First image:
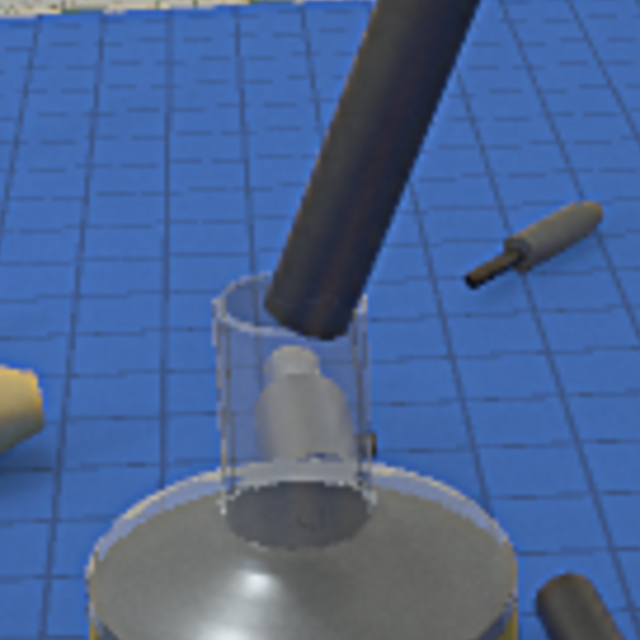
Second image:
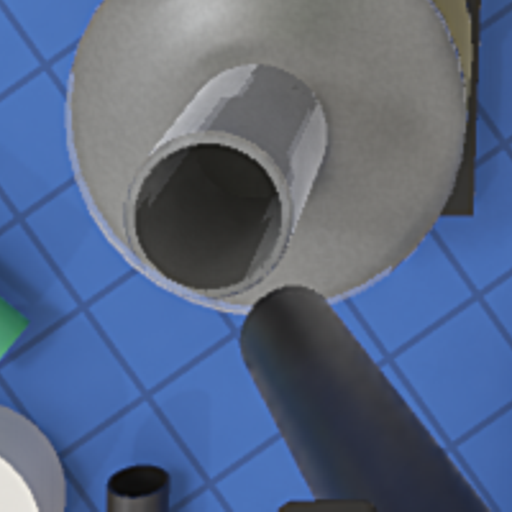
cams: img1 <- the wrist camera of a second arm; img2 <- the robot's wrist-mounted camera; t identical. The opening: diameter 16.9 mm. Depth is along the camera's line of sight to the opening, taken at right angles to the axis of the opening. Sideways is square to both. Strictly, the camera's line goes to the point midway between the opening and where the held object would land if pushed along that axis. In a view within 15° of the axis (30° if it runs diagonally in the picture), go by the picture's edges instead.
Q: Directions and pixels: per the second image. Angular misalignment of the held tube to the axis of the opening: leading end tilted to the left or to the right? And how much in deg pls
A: left, 16 degrees
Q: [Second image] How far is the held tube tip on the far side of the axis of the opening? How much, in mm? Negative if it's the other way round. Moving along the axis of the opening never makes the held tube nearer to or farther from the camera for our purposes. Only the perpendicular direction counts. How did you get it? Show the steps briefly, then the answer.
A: The second image: leading end at [288, 335], opening at [208, 216]
The first image: leading end at [306, 313], opening at [289, 300]
Let g be the gap along the axis, d the offset away from the second image's camera, and s the offset to the right in the second image
s ≈ 13.8 mm
In the second image it looks 6.5 mm out along the axis: 0.39 g + 0.92 d - 0.1 s = 6.5
In the first image it looks -1.7 mm out along the axis: 0.91 g - 0.22 d - 0.36 s = -1.7
Solving: g = 5.1 mm, d = 6.4 mm
So: 6.4
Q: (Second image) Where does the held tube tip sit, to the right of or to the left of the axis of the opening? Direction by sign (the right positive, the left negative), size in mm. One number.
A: 13.8
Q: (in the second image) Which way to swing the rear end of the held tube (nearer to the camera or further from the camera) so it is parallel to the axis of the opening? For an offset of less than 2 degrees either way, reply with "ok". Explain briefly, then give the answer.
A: Leading end at [288, 335]
30 mm back along its center line: [355, 440]
If it were straight, that would be at [237, 486]
The difference has a component of 77.6 px nearer to the camera
At about 11.09 px/mm, that's 77.6 / 11.09 = 7.0 mm
Its rear end leans asin(7.0 / 30) = 13° that way, so its leading end points further from the camera
So: further
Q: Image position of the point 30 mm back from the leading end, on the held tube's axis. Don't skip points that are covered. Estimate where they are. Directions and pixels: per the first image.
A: [390, 99]
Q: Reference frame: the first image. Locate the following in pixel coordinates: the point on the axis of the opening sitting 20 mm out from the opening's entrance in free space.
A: [284, 152]
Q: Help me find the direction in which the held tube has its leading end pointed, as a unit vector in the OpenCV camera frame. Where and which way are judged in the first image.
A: [-0.29, 0.81, 0.51]
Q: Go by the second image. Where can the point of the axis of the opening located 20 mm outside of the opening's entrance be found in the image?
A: [165, 288]
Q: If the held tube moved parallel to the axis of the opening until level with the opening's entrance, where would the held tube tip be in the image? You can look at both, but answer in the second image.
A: [295, 315]
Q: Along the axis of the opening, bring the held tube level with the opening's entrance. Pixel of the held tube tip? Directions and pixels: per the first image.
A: [307, 351]
